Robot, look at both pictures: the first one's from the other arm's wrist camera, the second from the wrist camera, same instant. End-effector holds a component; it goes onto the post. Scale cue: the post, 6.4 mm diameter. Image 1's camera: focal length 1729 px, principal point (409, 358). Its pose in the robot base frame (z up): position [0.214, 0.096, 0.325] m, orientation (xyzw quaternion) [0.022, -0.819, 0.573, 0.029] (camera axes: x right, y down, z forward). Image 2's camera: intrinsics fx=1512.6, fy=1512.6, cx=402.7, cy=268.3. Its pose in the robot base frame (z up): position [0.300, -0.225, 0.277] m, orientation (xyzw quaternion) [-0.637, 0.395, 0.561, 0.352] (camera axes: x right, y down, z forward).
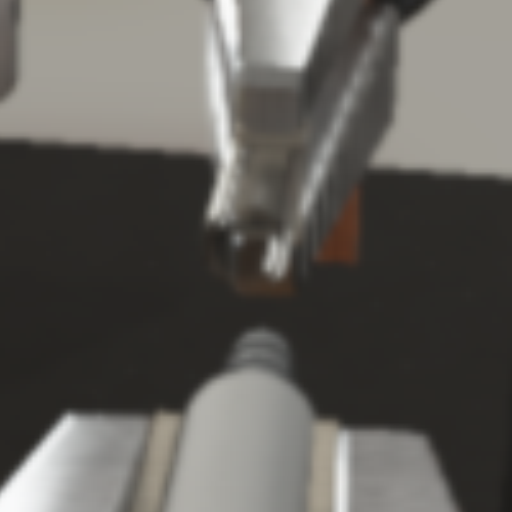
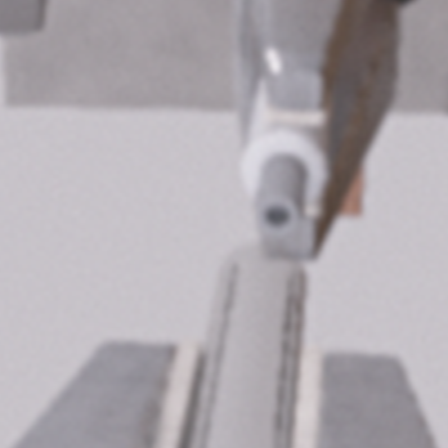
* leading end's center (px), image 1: (246, 247)
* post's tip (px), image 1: (262, 355)
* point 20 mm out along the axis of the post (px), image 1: (276, 273)
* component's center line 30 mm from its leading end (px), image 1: (268, 158)
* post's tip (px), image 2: (277, 216)
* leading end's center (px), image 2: (262, 280)
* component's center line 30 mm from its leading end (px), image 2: (242, 429)
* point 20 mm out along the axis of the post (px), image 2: (267, 286)
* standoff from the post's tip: 26 mm
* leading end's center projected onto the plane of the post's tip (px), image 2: (276, 189)
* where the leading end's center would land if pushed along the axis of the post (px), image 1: (224, 350)
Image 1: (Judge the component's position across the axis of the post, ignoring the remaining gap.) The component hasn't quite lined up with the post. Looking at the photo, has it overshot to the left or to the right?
It has overshot to the left.
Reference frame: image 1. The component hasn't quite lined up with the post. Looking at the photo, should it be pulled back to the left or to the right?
It should be pulled back to the right.
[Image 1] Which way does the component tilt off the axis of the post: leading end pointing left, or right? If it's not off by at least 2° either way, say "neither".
neither
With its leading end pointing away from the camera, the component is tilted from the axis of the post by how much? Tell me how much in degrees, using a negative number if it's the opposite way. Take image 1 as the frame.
-0.2
